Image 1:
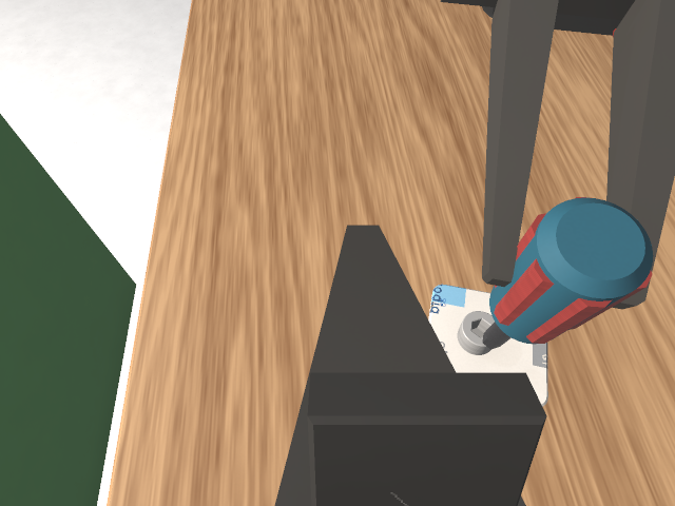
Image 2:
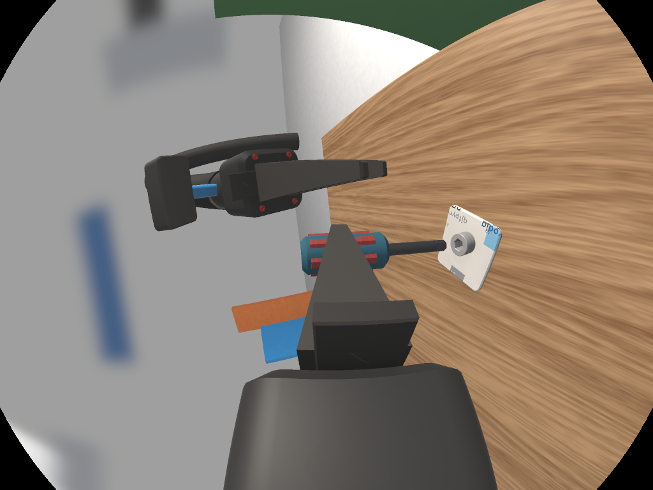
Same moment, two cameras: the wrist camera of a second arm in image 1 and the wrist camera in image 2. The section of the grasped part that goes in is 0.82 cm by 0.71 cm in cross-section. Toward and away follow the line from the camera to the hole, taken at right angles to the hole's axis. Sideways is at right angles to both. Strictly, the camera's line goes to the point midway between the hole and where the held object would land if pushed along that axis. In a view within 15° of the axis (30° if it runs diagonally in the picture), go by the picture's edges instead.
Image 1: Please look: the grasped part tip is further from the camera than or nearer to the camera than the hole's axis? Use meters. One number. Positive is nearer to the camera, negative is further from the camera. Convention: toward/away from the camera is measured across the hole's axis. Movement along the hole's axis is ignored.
0.0062
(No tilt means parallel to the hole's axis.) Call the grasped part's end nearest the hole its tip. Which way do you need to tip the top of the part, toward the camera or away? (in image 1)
away
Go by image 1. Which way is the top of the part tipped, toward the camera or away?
toward
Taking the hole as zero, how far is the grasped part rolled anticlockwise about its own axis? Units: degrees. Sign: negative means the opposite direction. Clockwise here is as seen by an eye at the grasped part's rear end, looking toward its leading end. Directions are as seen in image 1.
0
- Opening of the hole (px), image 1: (481, 327)
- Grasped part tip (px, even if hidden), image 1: (491, 340)
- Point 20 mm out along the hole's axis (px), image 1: (492, 307)
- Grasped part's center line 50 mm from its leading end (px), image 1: (526, 307)
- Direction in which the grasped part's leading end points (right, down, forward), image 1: [0.08, 0.38, 0.92]
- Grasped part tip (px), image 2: (444, 245)
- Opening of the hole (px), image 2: (458, 245)
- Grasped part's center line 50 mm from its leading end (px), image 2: (383, 250)
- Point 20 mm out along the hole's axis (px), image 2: (440, 250)
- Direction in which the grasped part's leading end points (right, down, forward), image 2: [0.99, -0.06, 0.13]
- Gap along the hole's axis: 0.0068 m
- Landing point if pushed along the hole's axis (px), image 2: (449, 243)
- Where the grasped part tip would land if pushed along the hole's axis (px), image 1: (487, 346)
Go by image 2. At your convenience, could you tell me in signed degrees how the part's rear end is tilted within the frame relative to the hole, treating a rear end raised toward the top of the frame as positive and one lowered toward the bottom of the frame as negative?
+8°
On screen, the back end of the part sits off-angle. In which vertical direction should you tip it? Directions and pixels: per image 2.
Down
